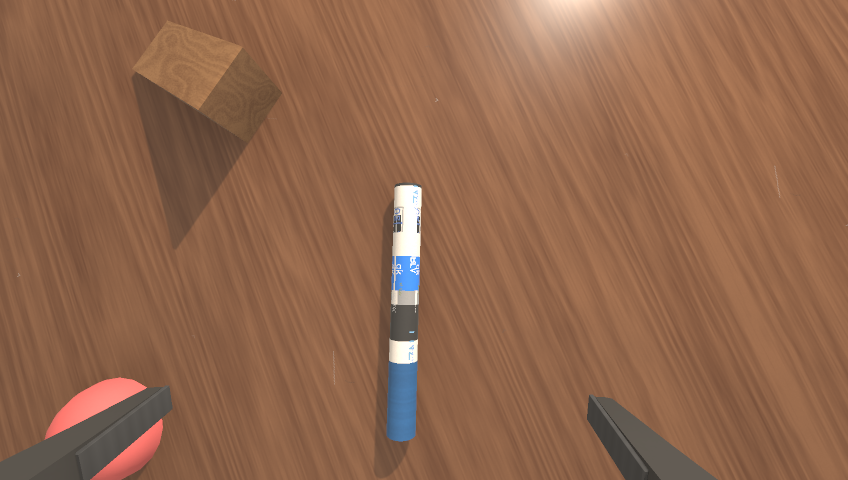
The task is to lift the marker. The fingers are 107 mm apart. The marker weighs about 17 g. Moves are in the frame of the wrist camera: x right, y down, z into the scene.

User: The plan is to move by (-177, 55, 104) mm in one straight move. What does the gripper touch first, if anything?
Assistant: Nothing
